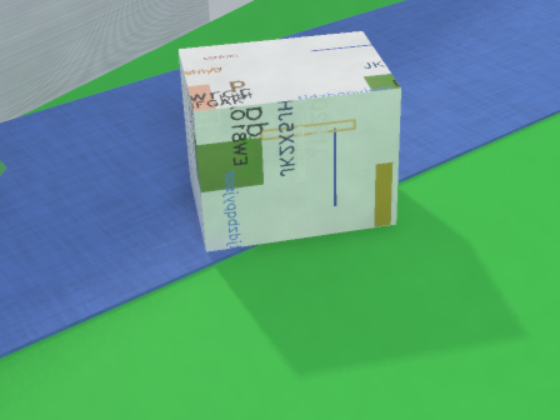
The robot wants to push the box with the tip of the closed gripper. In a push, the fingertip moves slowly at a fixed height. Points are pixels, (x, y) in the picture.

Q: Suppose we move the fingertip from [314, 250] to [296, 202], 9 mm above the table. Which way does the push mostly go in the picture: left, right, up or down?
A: up

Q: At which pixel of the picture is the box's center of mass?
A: [287, 136]

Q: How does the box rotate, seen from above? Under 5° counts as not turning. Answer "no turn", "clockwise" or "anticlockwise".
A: no turn
